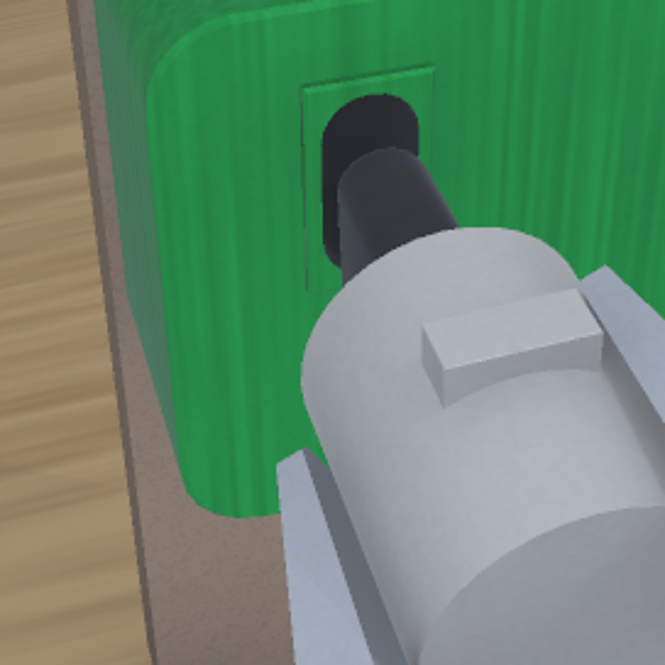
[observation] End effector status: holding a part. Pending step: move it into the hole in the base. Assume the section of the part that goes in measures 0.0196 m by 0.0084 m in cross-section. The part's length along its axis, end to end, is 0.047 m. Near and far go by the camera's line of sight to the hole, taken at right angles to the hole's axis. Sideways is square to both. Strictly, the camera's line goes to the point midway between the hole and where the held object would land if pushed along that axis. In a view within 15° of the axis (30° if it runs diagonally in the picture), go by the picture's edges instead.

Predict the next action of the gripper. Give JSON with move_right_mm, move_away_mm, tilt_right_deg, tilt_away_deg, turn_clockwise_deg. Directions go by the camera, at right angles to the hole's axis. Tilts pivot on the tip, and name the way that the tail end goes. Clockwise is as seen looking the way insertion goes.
{"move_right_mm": 1.0, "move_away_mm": 3.3, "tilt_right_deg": 1, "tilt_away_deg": -5, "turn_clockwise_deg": 3}

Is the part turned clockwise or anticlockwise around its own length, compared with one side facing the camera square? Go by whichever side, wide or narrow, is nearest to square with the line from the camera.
clockwise

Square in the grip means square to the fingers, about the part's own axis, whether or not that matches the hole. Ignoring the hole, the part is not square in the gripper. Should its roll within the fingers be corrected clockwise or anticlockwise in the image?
Anticlockwise

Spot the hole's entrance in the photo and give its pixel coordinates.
(370, 186)

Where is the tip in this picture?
(381, 229)

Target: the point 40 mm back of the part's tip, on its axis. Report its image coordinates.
(548, 561)

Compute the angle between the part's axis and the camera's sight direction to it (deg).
43°

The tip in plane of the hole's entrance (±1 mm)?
no

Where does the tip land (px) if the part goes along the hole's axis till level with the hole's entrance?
(348, 168)

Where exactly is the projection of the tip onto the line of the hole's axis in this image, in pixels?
(404, 248)
